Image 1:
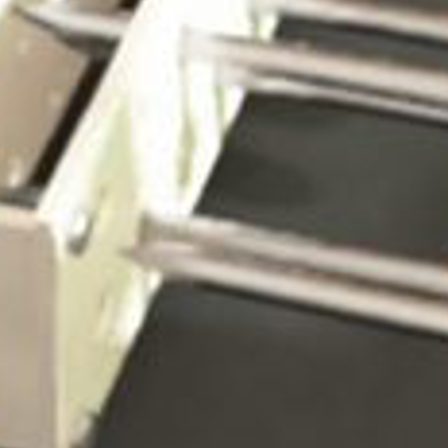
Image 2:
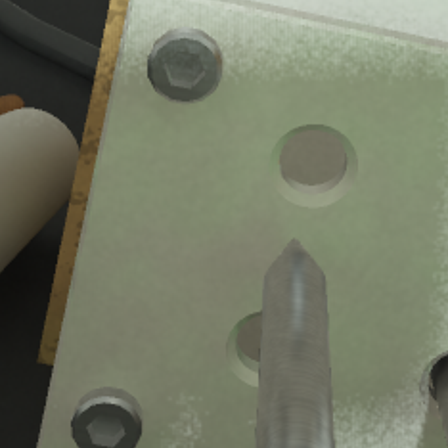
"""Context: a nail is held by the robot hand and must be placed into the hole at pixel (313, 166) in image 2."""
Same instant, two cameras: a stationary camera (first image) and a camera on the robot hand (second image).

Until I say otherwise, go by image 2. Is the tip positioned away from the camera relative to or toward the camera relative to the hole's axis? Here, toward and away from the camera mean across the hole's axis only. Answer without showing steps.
away

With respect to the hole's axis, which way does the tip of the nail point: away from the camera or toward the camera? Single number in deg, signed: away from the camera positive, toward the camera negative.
1
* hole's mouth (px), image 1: (103, 207)
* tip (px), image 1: (116, 250)
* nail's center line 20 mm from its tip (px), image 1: (272, 284)
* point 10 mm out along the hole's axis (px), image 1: (182, 223)
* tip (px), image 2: (294, 242)
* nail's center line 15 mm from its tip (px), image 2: (294, 336)
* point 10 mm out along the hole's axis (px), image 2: (319, 218)
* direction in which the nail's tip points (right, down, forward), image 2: [0.00, -0.21, 0.98]
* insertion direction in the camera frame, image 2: [-0.03, -0.22, 0.98]
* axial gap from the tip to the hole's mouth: 1.7 mm
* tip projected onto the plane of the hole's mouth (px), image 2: (293, 233)
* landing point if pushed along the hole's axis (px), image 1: (103, 247)
